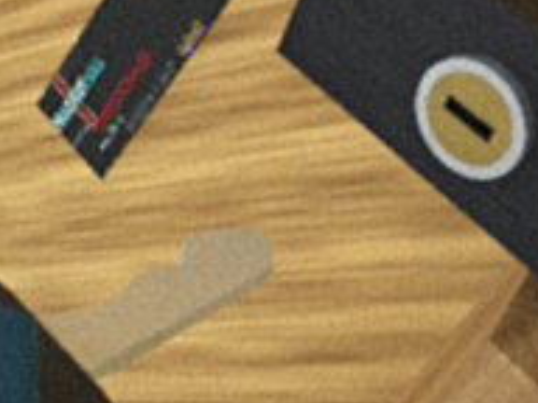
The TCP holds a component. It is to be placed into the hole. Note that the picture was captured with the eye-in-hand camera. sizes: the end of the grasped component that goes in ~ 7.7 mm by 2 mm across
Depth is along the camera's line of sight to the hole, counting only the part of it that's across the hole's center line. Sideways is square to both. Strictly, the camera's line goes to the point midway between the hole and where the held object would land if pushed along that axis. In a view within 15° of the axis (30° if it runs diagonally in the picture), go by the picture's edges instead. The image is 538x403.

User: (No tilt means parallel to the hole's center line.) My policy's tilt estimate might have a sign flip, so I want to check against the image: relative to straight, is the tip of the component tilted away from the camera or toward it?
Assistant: The tip is tilted away from the camera.

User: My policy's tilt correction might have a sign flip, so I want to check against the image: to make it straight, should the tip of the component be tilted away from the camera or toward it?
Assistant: The tip should be tilted toward the camera.

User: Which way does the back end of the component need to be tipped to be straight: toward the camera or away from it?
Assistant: The back end needs to be tipped away from the camera.

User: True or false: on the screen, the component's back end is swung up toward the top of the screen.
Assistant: True

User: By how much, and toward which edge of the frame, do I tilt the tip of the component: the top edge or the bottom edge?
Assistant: 2° toward the top edge

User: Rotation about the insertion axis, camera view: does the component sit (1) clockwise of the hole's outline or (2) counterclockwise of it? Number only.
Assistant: 2
